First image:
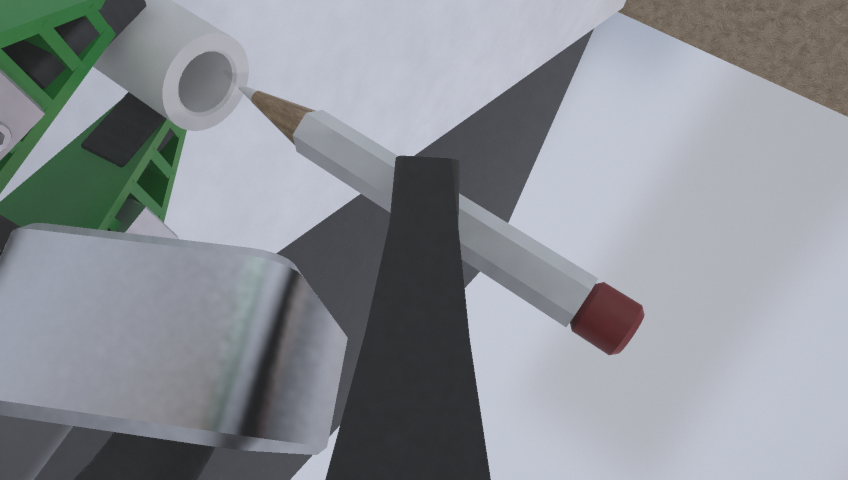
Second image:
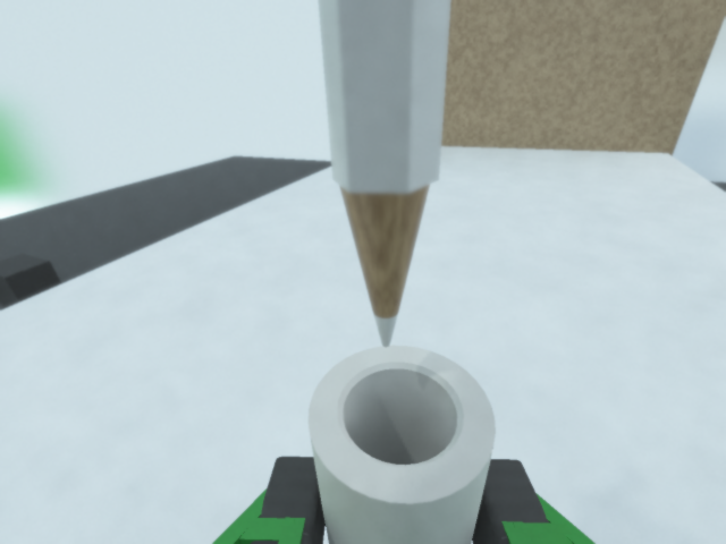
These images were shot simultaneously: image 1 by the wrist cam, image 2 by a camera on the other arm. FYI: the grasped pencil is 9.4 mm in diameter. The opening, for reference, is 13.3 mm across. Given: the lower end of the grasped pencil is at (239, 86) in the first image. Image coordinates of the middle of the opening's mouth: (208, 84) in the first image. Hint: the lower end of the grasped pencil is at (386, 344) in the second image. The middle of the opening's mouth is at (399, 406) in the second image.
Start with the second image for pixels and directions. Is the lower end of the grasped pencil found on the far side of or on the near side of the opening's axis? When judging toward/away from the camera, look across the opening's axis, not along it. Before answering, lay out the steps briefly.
The second image: leading end at (386, 344), opening at (399, 406)
The first image: leading end at (239, 86), opening at (208, 84)
Let g be the gap along the axis, d the offset away from the second image's camera, and s the offset to the right in the second image
s ≈ -1.6 mm
In the second image it looks 6.5 mm out along the axis: 0.64 g + 0.77 d + 0.02 s = 6.5
In the first image it looks -3.0 mm across the axis (down is positive): -0.92 d + 0.4 s = -3.0
Solving: g = 7.1 mm, d = 2.6 mm
=> far side
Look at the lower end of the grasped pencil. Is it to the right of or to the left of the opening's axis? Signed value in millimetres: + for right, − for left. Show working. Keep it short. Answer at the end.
Leading end at (386, 344), opening at (399, 406)
Gap along the axis ≈ 7.1 mm
Pushed straight in, it lands at (386, 388)
Its miss has a component of 13.1 px left
Scale that way ≈ 8.35 px/mm
Offset = 13.1 / 8.35 = 1.6 mm
=> -1.6
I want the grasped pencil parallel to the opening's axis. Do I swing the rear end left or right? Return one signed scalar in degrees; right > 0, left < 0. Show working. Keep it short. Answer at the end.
Leading end at (386, 344)
20 mm back along its center line: (384, 164)
If it were straight, that would be at (384, 164)
The difference has a component of 0.6 px left
At about 11.68 px/mm, that's 0.6 / 11.68 = 0.1 mm
Its rear end leans asin(0.1 / 20) = 0° that way
=> 0
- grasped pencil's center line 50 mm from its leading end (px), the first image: (443, 215)
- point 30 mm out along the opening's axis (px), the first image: (318, 155)
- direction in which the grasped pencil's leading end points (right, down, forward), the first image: [-0.80, -0.53, 0.28]
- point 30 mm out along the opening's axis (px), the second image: (404, 131)
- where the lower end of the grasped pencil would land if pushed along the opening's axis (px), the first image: (215, 70)
